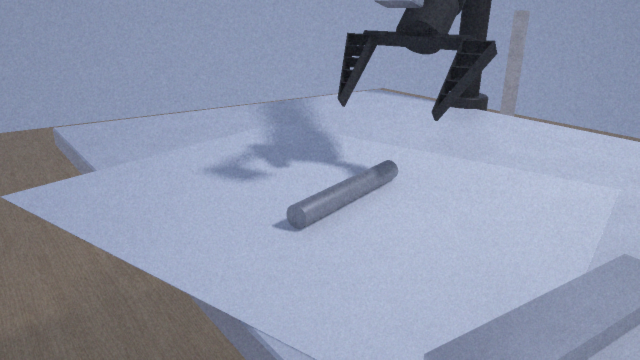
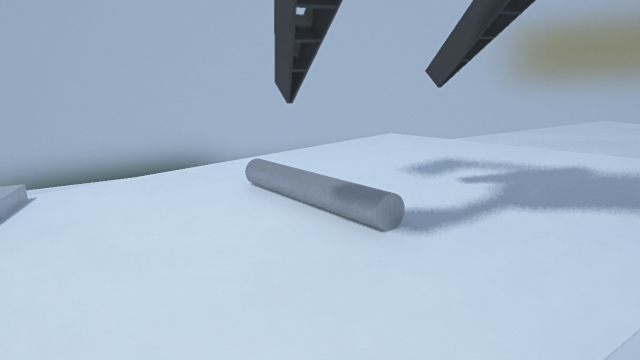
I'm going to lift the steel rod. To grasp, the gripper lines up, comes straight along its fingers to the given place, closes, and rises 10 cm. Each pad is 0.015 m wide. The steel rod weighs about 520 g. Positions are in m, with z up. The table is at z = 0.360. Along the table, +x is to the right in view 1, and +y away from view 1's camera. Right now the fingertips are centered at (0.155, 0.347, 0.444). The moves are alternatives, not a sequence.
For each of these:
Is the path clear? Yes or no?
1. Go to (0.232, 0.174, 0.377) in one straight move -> Yes
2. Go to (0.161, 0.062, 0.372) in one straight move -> No
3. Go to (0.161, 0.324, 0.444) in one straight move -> Yes
